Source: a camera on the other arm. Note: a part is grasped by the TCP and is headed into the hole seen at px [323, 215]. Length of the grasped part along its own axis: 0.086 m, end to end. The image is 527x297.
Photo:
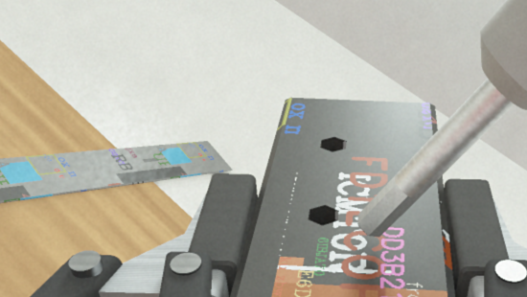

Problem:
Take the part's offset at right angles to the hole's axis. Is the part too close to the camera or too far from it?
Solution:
Too close
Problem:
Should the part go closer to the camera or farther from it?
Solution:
Farther
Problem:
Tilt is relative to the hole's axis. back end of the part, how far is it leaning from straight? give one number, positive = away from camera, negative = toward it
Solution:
-2°
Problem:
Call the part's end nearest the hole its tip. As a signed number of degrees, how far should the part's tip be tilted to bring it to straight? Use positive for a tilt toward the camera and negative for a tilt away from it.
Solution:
+2°
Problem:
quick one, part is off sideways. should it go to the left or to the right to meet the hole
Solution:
to the left
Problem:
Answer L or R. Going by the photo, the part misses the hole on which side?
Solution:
R
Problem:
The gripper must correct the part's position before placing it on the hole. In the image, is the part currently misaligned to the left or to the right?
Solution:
To the right
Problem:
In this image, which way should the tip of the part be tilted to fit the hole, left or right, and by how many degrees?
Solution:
Right, 34 degrees
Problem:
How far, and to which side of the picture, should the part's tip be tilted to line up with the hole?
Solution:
34° to the right
